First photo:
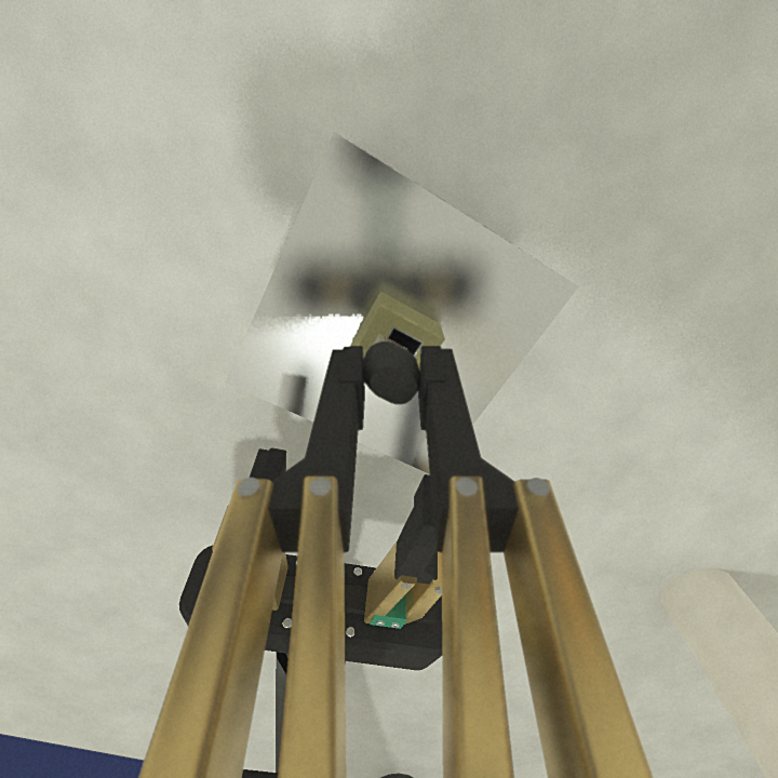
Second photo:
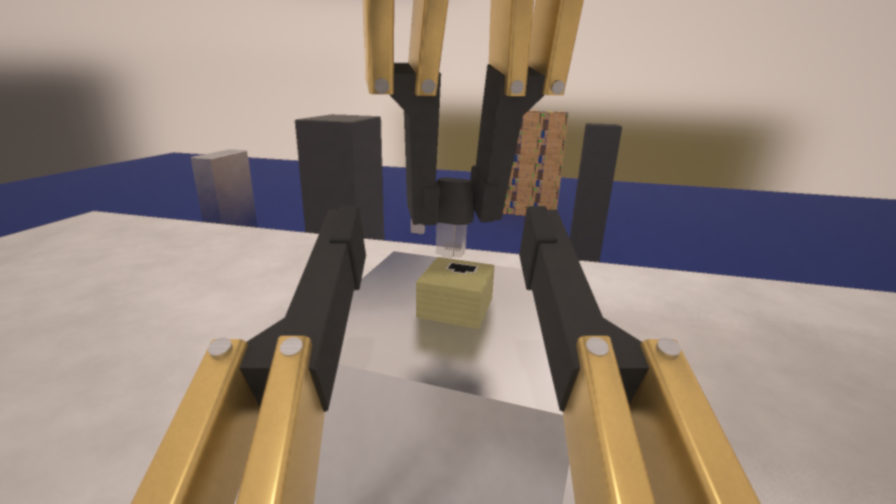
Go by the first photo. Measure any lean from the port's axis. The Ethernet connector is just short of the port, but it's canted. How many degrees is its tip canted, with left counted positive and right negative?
+2°

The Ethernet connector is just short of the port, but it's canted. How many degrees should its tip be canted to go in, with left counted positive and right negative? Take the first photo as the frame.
-2°

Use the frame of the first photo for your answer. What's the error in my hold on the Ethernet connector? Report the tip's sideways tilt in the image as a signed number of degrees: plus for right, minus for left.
-2°

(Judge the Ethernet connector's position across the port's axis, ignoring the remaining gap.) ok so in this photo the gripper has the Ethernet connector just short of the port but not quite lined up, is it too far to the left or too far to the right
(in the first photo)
too far to the left

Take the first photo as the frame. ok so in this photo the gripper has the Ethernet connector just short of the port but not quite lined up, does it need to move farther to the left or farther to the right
farther to the right

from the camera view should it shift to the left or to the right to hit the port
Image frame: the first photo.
to the right

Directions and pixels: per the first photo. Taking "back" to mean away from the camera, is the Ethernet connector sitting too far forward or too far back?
too far forward

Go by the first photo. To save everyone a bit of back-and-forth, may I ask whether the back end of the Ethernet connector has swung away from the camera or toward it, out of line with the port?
Toward

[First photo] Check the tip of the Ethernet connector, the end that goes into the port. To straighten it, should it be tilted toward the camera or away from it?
Toward the camera
